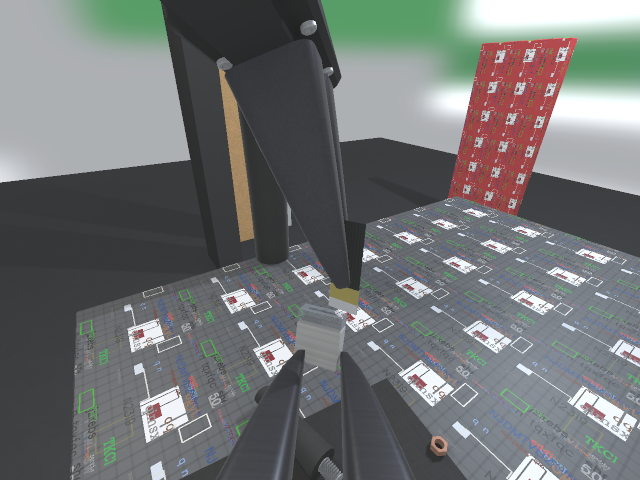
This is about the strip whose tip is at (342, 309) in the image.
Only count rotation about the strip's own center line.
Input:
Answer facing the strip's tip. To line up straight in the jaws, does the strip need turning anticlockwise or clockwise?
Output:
clockwise

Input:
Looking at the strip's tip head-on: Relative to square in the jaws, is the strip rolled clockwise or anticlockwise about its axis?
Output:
anticlockwise
